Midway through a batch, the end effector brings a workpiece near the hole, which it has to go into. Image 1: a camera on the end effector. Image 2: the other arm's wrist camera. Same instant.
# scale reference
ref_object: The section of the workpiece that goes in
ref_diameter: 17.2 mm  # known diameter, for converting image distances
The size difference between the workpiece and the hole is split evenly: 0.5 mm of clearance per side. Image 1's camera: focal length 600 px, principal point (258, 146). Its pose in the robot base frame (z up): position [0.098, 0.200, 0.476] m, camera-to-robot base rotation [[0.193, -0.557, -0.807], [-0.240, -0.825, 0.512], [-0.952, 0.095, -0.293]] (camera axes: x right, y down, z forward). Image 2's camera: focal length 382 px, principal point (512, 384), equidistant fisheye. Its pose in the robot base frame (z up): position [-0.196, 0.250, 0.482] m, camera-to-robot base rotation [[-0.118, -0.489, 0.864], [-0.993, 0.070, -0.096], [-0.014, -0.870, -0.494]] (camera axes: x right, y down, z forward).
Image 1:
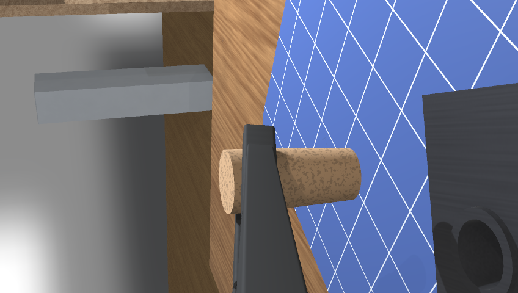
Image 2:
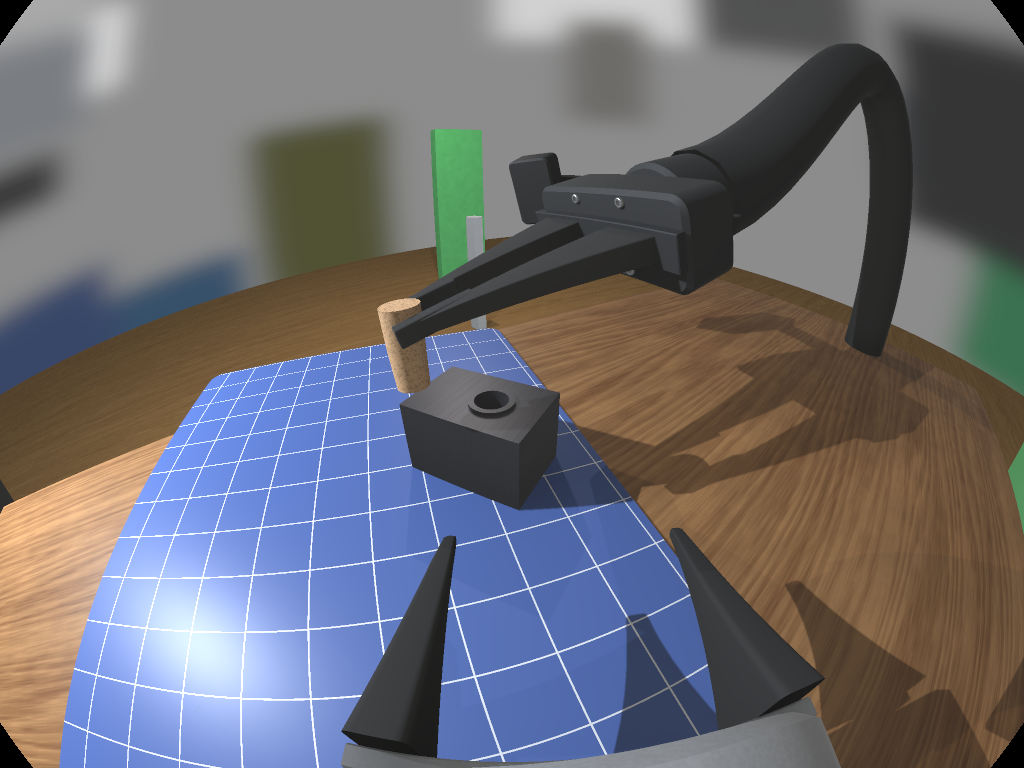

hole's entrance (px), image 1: (479, 254)
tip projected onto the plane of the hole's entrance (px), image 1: (407, 167)
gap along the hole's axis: 19.5 mm
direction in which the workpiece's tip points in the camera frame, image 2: [0.06, 0.88, 0.48]
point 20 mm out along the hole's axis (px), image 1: (411, 266)
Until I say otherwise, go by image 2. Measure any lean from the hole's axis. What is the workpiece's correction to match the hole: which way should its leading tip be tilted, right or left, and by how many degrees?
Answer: Left, 2.6 degrees
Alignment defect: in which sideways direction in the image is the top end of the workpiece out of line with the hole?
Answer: Left
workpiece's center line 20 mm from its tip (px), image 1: (286, 178)
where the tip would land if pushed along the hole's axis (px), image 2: (419, 420)
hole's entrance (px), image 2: (491, 399)
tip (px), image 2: (413, 384)
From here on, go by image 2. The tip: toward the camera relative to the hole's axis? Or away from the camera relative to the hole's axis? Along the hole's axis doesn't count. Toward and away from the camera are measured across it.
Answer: toward
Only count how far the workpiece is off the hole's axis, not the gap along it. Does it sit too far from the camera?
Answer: No.
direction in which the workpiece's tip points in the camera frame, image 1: [0.96, -0.04, 0.29]
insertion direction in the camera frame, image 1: [0.95, -0.09, 0.29]
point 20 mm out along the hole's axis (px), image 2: (489, 364)
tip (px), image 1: (349, 174)
